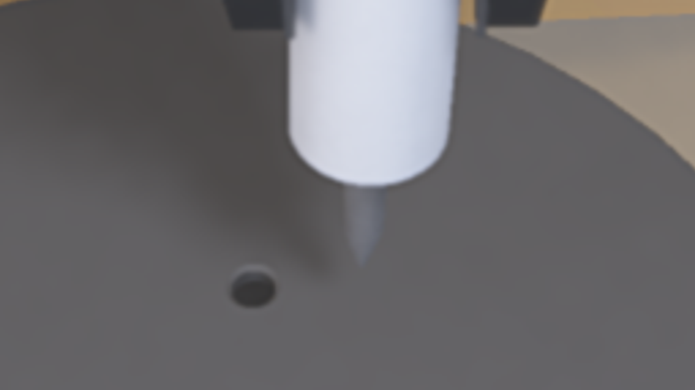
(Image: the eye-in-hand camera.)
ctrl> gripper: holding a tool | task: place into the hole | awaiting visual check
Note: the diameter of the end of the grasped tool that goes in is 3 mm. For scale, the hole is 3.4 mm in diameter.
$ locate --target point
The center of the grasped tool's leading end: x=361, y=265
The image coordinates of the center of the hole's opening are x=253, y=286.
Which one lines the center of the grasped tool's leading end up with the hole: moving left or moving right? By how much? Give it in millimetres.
Left, 8 mm
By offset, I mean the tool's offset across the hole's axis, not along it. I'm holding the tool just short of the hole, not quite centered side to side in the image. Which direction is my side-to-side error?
Rightward.
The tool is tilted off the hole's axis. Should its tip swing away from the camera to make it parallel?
Yes
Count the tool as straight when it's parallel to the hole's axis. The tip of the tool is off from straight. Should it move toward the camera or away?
away
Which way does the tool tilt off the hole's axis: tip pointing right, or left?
Left
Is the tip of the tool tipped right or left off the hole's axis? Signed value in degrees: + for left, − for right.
3
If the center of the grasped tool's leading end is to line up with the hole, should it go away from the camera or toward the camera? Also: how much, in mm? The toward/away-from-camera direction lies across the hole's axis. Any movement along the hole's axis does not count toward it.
Away, 3 mm
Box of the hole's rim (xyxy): [230, 267, 275, 304]
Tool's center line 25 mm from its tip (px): x=375, y=12
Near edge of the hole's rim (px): x=253, y=304
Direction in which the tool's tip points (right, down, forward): [-0.04, 0.67, 0.74]
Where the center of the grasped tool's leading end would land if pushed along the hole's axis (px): x=361, y=310
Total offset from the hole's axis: 8 mm
